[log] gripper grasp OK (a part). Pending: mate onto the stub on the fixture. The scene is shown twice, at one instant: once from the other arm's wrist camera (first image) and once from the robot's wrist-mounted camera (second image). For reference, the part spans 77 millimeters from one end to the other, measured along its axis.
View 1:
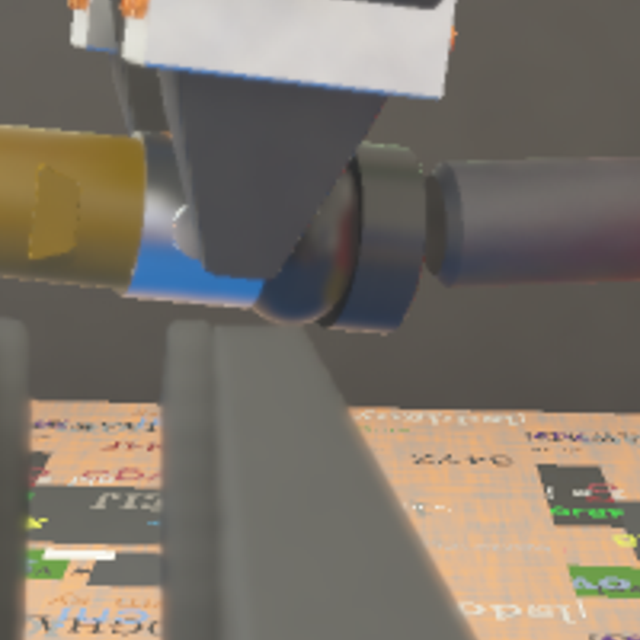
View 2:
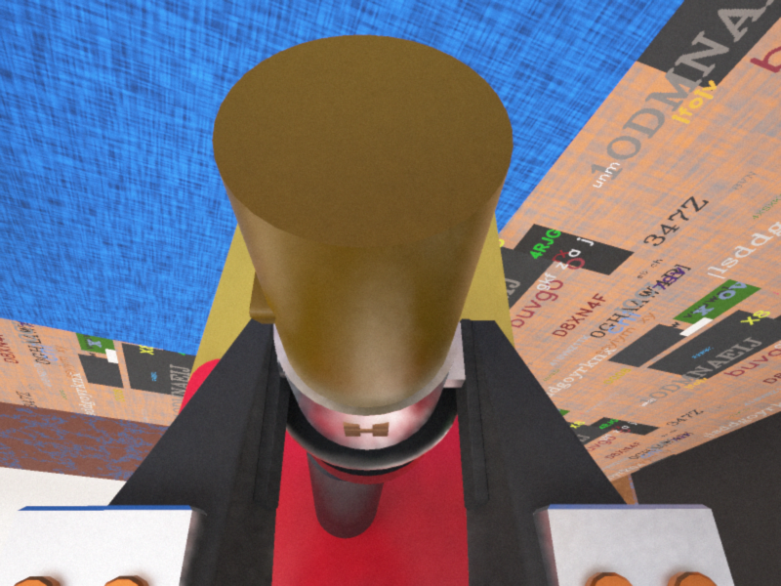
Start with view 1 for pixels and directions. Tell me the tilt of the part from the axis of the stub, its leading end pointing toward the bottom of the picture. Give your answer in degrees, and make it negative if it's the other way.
7

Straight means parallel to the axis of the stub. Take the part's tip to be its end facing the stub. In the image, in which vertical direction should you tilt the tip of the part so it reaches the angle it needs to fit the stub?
Up

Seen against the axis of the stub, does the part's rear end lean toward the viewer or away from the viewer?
toward

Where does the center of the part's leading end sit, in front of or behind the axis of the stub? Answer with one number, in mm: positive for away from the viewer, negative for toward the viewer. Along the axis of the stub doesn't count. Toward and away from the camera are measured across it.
4.2

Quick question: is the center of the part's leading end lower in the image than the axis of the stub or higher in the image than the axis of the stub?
lower
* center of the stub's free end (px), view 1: (432, 224)
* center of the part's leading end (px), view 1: (395, 240)
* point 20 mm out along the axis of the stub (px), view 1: (305, 228)
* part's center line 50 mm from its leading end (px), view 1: (81, 208)
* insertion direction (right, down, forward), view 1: [0.99, -0.03, 0.13]
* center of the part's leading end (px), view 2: (368, 411)
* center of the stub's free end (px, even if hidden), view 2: (349, 432)
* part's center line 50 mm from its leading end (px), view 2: (367, 297)
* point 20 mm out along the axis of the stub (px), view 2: (351, 391)
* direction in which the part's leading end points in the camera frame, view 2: [-0.03, 0.49, 0.87]
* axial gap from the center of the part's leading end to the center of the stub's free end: 4.9 mm
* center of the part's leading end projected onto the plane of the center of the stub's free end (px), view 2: (367, 420)
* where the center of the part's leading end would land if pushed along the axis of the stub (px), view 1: (425, 239)
